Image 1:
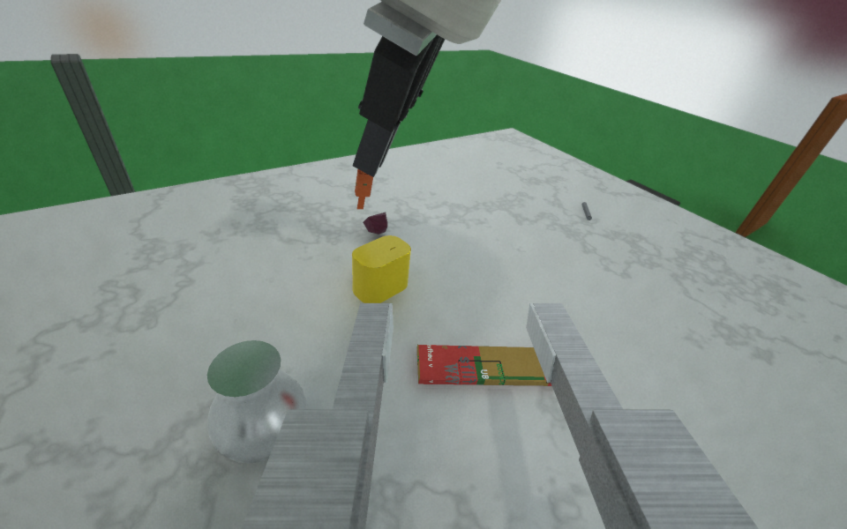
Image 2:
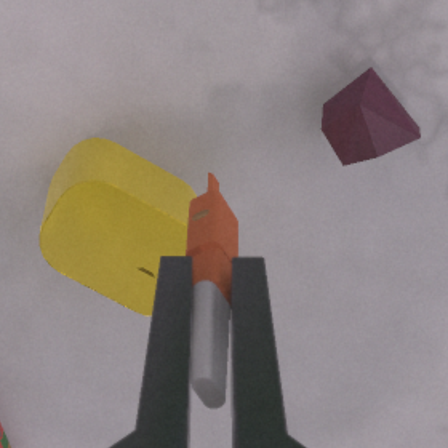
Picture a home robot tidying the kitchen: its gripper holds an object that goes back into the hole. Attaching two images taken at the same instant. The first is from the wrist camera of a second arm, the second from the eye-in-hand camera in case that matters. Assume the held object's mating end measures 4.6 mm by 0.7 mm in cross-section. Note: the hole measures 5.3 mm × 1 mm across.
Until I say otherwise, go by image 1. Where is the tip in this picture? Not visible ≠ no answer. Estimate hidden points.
(360, 209)
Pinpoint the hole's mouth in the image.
(392, 248)
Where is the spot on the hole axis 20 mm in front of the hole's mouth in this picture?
(393, 223)
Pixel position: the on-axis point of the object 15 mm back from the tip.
(362, 192)
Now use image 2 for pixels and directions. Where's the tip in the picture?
(214, 179)
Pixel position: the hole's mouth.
(146, 271)
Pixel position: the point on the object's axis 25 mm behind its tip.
(213, 245)
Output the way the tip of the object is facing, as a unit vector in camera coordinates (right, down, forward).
[0.08, -0.49, 0.87]
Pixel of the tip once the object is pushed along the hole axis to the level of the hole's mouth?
(207, 155)
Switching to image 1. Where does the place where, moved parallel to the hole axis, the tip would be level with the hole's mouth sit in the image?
(360, 228)
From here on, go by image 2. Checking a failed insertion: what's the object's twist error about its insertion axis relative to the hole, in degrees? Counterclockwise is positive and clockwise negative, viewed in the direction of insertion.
-28°
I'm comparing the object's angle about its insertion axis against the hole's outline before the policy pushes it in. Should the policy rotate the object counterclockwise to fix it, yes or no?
Yes.
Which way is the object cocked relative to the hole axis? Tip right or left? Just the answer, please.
right
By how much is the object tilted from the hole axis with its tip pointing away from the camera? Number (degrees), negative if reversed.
-9
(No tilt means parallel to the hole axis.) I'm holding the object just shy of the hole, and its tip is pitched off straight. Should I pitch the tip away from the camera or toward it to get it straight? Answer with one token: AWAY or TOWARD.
AWAY
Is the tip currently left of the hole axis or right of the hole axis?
right
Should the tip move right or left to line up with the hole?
left
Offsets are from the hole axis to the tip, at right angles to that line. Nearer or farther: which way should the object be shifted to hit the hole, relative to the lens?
Farther
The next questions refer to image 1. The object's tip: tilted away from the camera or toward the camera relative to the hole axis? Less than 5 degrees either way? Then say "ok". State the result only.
away
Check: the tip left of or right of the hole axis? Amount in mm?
22.9 mm left
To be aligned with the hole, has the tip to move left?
no
